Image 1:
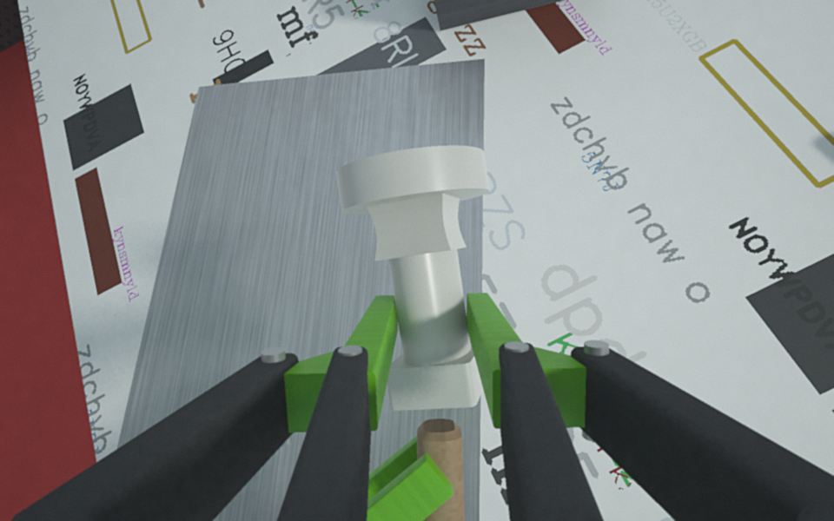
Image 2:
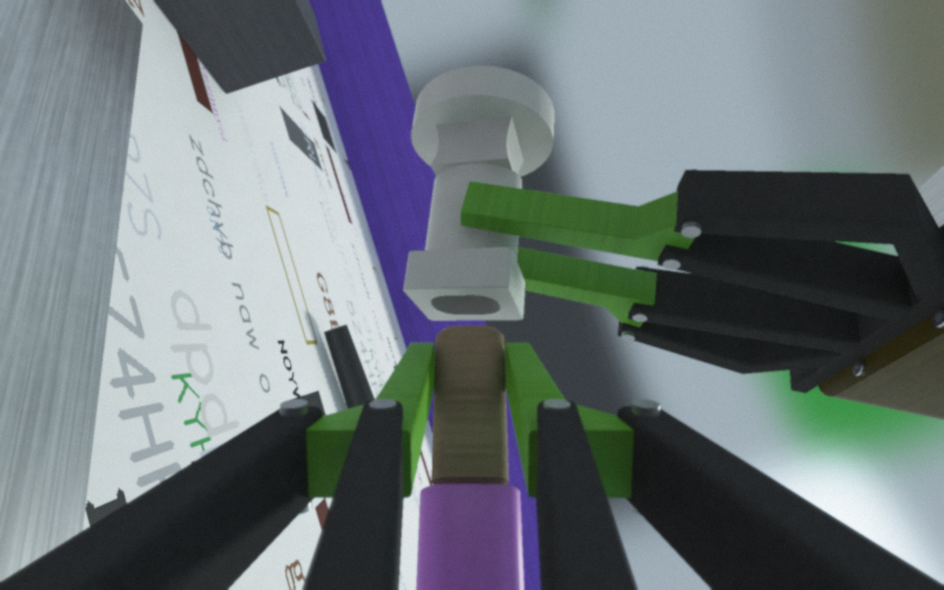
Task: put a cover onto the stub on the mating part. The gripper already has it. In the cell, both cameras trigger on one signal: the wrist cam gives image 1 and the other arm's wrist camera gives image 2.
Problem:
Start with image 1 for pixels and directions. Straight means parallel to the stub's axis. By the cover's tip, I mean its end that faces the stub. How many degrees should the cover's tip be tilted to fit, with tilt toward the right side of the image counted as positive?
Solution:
-7°

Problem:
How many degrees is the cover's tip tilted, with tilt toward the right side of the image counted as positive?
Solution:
7°

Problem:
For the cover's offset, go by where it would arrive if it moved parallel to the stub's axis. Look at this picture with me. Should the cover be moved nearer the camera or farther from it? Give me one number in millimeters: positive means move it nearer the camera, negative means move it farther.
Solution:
+1.4 mm

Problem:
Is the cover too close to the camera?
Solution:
No.

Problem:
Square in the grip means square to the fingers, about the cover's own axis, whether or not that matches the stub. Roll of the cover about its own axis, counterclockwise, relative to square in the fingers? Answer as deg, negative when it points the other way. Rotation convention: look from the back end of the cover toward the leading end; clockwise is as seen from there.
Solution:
-14

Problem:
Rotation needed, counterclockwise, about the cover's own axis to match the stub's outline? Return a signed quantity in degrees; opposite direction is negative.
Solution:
14

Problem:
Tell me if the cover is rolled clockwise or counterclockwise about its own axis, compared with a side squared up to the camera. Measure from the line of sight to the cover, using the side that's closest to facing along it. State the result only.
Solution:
Clockwise

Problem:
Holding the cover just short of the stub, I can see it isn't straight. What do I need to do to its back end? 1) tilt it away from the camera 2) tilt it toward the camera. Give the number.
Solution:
1
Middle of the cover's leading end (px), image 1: [443, 391]
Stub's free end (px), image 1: [438, 425]
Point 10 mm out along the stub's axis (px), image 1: [437, 392]
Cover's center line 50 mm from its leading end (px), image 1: [420, 233]
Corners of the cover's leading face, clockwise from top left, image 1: [417, 379], [489, 374], [475, 407], [389, 411]
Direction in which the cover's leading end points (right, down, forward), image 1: [0.14, 0.99, 0.03]
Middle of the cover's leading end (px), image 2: [465, 305]
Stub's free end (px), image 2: [469, 332]
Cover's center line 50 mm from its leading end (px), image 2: [479, 166]
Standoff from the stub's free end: 0.99 cm
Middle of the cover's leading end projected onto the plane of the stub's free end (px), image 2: [465, 335]
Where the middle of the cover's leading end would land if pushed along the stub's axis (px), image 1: [444, 423]

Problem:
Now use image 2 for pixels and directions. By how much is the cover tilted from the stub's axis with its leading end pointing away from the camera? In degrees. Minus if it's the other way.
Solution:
7
